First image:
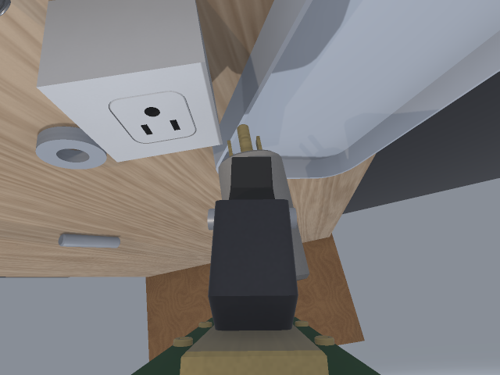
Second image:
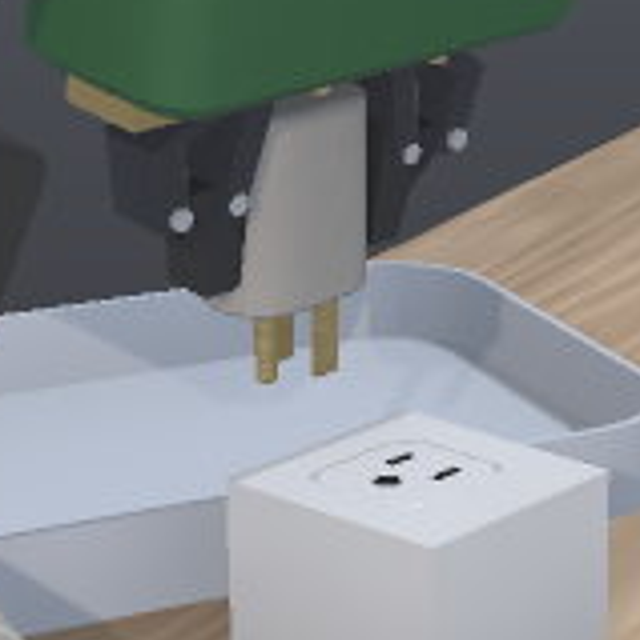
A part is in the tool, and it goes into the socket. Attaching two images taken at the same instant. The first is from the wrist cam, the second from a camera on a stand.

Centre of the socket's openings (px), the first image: (157, 120)
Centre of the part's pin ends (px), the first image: (243, 135)
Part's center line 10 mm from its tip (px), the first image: (246, 155)
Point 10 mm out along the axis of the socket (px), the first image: (158, 140)
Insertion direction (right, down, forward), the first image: [-0.19, -0.92, 0.36]
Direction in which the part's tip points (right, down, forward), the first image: [-0.17, -0.91, 0.37]
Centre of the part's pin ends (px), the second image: (286, 373)
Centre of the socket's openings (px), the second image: (406, 473)
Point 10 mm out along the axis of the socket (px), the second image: (406, 427)
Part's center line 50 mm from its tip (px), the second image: (282, 145)
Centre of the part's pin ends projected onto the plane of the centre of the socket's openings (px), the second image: (288, 432)
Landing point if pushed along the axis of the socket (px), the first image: (237, 109)
